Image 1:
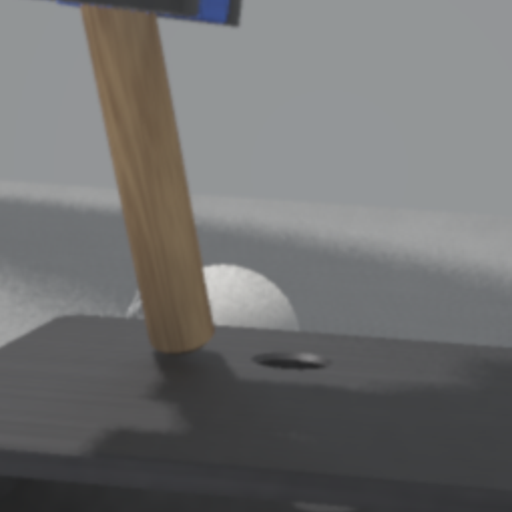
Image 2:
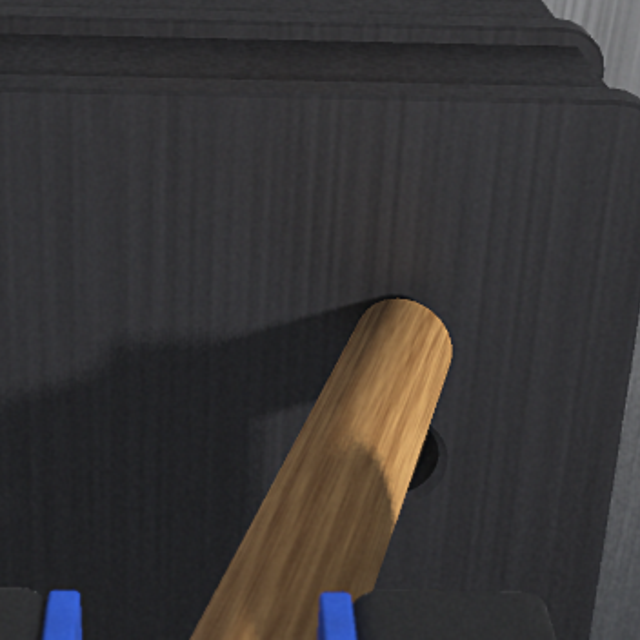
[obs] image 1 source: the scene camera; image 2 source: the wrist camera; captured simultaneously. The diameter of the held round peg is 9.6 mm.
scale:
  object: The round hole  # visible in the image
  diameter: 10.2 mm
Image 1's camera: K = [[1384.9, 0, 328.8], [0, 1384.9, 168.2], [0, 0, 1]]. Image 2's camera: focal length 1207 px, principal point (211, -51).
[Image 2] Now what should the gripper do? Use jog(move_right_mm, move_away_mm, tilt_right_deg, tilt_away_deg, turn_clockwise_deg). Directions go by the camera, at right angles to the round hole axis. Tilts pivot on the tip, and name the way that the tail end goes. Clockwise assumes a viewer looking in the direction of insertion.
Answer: jog(-4.1, 15.5, 17, 13, 0)
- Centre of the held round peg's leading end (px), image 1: (183, 342)
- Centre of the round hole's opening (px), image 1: (291, 361)
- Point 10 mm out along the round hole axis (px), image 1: (295, 292)
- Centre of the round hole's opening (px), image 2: (391, 461)
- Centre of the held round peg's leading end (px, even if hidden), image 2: (405, 339)
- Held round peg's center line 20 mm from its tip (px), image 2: (359, 445)
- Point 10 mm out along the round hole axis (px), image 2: (406, 534)
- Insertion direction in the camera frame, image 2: [0.00, -0.30, 0.95]
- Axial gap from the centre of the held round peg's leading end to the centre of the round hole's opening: 1.5 mm
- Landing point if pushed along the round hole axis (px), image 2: (403, 330)
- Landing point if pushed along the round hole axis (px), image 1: (183, 352)
